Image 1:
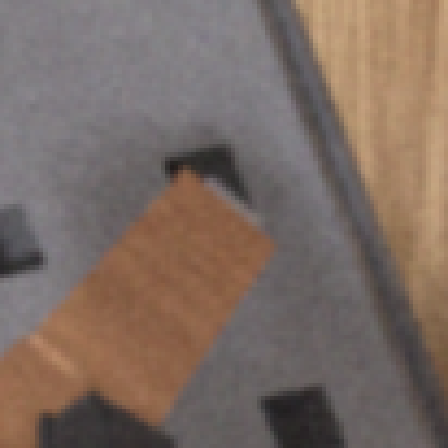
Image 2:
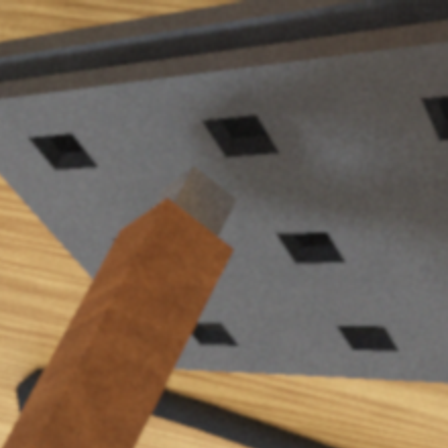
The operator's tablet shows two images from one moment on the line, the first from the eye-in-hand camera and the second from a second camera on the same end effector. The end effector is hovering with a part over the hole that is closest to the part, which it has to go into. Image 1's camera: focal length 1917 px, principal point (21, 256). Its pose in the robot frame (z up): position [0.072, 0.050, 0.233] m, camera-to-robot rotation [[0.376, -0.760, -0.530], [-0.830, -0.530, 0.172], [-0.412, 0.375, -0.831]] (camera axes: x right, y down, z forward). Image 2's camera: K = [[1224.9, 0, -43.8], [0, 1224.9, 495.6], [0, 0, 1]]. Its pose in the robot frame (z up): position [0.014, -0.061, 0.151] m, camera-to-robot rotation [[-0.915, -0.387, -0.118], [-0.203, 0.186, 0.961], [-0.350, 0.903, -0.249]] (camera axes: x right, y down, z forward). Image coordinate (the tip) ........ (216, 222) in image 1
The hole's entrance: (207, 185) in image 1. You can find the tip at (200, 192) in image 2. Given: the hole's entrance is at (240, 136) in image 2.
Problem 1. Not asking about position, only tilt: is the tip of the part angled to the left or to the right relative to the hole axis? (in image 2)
Right
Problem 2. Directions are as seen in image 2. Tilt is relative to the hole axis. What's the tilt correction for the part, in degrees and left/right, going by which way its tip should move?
7° left
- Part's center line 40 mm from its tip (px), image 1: (101, 367)
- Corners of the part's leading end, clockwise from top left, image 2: (164, 186), (194, 164), (237, 198), (205, 218)
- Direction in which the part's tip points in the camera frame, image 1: [0.31, -0.30, 0.90]
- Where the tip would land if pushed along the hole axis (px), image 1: (255, 179)
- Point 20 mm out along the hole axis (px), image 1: (137, 258)
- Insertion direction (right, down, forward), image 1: [0.41, -0.38, 0.83]
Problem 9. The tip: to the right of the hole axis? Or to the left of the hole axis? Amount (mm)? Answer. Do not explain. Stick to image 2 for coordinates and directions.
Left, 2 mm
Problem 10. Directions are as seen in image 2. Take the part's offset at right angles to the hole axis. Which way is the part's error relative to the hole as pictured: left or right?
Left
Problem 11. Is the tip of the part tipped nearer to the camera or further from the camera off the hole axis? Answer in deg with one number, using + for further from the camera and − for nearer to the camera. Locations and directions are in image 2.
5
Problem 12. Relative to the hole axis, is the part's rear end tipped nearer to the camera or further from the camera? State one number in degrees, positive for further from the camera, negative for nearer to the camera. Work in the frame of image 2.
-5
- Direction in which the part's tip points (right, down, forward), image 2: [0.46, -0.83, 0.31]
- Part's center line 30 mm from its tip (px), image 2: (95, 392)
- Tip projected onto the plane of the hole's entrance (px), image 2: (229, 109)
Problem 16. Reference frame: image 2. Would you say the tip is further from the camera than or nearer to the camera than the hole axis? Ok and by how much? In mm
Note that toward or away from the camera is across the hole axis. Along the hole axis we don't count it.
Nearer, 5 mm
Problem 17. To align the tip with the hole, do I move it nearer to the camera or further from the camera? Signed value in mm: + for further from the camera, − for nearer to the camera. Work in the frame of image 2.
5
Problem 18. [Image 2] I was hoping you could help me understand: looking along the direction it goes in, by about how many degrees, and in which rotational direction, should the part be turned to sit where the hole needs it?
31° clockwise
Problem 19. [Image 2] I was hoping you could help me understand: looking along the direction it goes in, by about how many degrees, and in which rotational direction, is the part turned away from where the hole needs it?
31° counterclockwise
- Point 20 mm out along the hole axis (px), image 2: (192, 272)
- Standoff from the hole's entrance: 12 mm
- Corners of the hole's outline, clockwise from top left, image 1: (161, 160), (226, 141), (253, 210), (188, 227)
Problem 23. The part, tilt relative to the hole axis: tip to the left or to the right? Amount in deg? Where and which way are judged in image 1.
Left, 6°
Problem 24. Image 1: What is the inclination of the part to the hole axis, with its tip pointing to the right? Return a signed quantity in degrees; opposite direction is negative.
-6
